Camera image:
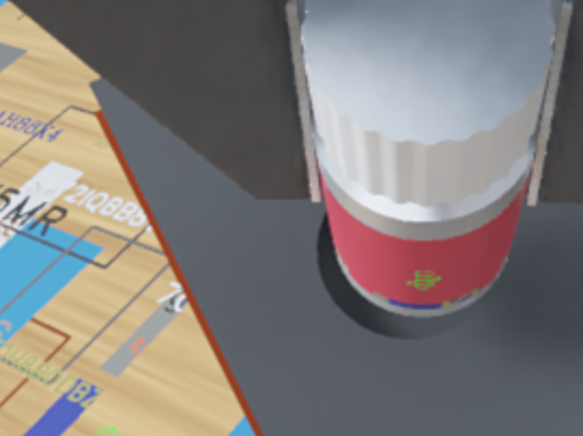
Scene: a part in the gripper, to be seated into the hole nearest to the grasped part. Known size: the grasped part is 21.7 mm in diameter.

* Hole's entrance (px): (408, 250)
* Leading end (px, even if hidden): (422, 238)
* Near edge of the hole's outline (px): (385, 336)
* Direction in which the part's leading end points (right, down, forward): [0.02, 0.25, 0.97]
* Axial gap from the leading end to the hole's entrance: 16.1 mm
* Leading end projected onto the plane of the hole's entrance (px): (411, 276)
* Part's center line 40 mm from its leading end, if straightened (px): (465, 84)
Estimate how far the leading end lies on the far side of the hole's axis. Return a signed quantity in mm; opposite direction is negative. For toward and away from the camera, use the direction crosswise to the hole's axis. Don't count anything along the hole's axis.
-3.5
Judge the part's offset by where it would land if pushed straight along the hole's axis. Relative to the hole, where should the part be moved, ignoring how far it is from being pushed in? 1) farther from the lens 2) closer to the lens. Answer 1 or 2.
1
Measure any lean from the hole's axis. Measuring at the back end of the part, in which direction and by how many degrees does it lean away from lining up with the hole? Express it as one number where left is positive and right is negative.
+5°
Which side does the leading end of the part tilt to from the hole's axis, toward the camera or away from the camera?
Toward
